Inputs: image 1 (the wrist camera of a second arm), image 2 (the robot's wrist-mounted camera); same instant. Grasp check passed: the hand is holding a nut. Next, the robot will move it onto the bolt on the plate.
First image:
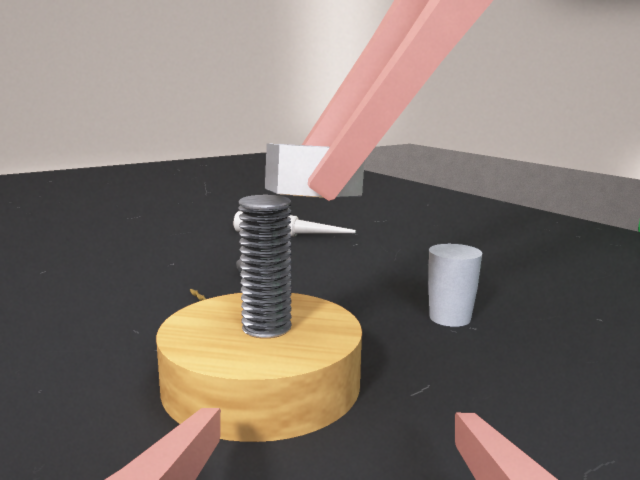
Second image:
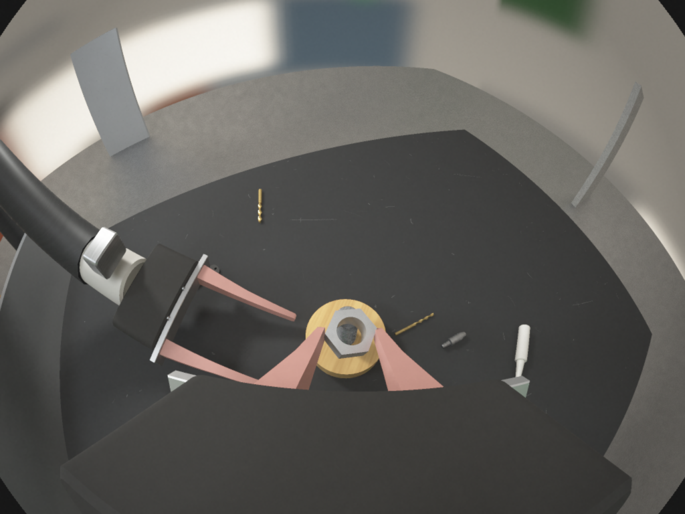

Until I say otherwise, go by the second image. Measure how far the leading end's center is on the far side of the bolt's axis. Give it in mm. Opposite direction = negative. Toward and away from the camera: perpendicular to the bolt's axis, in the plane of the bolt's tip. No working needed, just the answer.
-17.7

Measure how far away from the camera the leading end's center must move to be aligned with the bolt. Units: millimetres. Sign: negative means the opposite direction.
17.7

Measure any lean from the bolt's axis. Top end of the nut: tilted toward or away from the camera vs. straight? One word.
toward

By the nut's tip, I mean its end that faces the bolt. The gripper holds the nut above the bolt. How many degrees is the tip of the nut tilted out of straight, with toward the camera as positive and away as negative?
-3°

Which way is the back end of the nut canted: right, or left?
It's canted right.

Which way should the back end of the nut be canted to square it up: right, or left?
It should be canted left.

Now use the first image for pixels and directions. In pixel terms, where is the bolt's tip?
(264, 199)

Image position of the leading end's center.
(312, 192)

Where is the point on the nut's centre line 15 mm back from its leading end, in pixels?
(314, 151)

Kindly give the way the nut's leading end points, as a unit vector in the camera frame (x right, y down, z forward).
[-0.06, 0.98, 0.17]

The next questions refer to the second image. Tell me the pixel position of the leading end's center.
(347, 336)

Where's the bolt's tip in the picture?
(347, 316)

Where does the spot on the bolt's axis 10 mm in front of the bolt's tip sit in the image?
(348, 311)

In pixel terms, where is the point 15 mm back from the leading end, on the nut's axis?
(351, 331)

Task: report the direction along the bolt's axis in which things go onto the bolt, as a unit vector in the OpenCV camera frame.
[-0.02, 0.59, 0.80]

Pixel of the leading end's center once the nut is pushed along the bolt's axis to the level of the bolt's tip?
(347, 337)

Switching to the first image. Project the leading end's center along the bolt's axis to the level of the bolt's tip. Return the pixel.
(312, 198)

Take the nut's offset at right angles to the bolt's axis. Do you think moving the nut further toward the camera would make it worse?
No

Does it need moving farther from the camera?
No.
